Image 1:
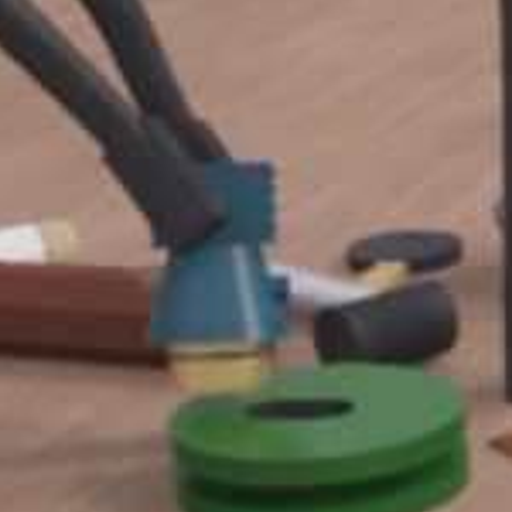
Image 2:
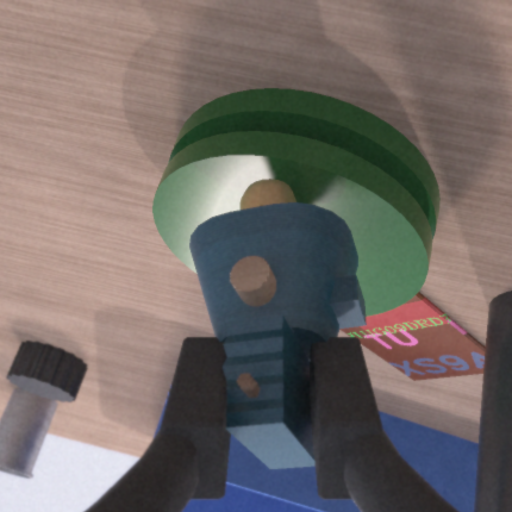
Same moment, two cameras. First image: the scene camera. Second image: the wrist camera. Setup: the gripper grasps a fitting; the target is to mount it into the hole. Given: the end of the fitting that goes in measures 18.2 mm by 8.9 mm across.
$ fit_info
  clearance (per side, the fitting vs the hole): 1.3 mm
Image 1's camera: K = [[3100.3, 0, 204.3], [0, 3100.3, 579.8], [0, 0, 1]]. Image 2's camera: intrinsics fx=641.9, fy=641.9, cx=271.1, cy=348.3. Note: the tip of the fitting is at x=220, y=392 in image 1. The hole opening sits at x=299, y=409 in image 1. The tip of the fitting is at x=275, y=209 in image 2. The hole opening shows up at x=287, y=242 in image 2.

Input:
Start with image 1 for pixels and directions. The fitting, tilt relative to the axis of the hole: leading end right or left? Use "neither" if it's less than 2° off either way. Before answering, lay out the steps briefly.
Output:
Leading end at x=220, y=392
30 mm back along its center line: x=213, y=227
If it were straight, that would be at x=204, y=233
The difference has a component of 9.6 px right
At about 5.54 px/mm, that's 9.6 / 5.54 = 1.7 mm
Its tail end leans asin(1.7 / 30) = 3° that way, so its leading end points left
So: Left
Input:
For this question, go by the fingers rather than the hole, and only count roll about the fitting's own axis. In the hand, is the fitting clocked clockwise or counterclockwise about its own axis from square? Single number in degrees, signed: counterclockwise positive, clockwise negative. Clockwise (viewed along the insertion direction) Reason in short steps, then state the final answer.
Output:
Across its leading end, its midline runs from x=178, y=393 to x=262, y=390
Square in the fingers, that would run from x=181, y=392 to x=259, y=391
So it's rolled about 16° counterclockwise
So: 16
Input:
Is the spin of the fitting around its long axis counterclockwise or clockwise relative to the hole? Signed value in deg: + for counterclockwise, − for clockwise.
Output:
9
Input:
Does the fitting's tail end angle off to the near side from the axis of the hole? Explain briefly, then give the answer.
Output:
If it were straight, the fitting would be seen about 73° from end-on
It's seen about 87° from end-on
Its tail end leans 87 - 73 = 14° to the far side, so its leading end points to the near side
So: No
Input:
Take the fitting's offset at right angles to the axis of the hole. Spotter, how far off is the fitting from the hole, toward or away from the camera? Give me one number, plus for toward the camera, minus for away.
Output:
-4.6 mm
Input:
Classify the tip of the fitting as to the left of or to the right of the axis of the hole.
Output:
Left
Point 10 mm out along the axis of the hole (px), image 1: x=294, y=356
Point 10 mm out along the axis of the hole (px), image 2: x=274, y=287
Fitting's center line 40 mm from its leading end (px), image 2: x=276, y=438
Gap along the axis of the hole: 3.2 mm
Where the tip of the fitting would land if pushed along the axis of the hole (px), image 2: x=280, y=194
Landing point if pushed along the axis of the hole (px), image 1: x=222, y=408
